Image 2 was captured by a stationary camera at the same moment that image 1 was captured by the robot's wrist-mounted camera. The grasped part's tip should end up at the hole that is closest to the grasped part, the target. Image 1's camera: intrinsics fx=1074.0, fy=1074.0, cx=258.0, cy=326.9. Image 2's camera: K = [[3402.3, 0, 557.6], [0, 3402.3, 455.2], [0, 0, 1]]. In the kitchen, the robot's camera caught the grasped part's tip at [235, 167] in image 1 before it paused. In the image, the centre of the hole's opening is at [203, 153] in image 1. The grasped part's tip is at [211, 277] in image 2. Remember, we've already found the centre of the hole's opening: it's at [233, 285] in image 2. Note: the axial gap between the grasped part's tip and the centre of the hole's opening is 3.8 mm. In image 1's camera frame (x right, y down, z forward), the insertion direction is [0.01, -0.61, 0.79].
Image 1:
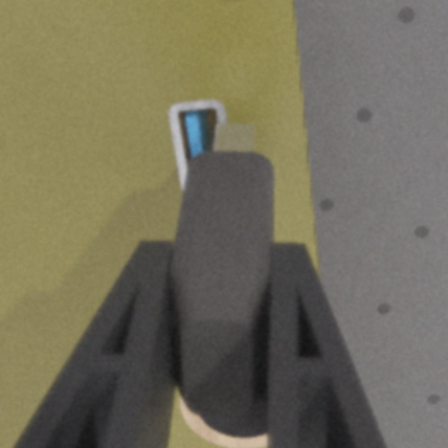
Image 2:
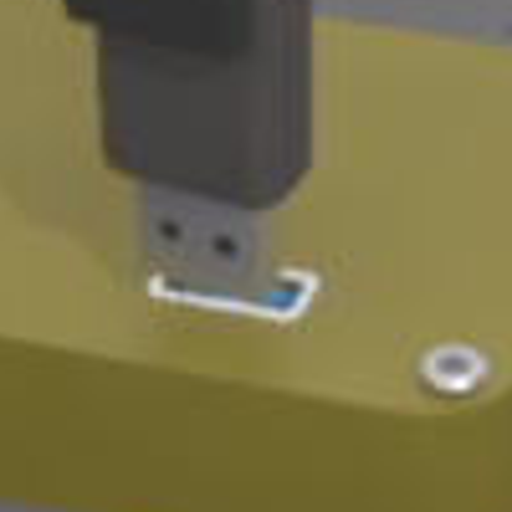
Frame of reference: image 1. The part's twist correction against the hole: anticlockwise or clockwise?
The twist correction is anticlockwise.
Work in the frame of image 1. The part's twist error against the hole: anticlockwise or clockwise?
The twist error is clockwise.
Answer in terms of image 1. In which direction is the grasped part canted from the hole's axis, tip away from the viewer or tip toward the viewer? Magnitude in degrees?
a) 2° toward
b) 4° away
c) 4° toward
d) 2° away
d
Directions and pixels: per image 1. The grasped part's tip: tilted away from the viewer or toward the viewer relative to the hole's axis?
away
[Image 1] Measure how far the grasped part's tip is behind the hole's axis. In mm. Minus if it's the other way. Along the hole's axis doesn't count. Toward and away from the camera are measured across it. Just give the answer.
-0.5
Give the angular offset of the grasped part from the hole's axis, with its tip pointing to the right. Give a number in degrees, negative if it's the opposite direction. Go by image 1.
1
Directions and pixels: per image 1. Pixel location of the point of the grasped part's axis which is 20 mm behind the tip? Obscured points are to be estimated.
[227, 254]
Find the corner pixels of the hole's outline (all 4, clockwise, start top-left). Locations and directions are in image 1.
[176, 110], [216, 106], [229, 194], [191, 197]
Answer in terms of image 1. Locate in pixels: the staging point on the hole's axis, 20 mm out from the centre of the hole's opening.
[195, 241]
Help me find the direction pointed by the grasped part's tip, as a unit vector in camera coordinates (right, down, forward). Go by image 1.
[0.02, -0.59, 0.81]
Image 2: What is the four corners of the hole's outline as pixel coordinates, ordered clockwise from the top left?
[178, 258], [308, 281], [289, 313], [158, 289]
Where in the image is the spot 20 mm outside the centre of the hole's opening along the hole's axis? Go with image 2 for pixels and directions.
[219, 98]
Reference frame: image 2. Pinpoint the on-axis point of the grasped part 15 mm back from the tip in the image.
[206, 135]
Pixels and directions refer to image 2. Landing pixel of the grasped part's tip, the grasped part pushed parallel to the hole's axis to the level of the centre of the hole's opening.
[213, 311]
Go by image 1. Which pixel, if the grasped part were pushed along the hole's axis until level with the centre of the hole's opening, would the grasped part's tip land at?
[236, 152]
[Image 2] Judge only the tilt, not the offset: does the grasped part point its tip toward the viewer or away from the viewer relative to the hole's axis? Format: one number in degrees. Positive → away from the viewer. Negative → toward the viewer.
0
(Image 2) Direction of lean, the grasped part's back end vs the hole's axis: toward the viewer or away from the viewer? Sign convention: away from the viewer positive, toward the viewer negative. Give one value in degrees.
0
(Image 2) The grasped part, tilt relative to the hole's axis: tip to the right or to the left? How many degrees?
2° left
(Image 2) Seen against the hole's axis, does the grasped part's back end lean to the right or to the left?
right
